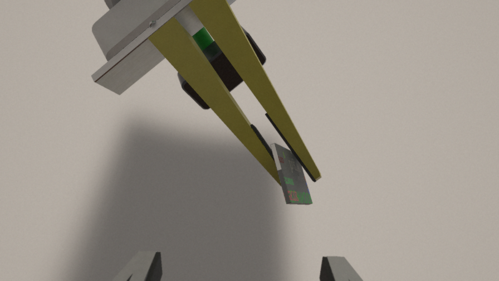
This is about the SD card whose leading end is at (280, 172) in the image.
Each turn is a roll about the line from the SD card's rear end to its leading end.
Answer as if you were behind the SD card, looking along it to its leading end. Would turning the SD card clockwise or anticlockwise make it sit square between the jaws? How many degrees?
19 degrees clockwise
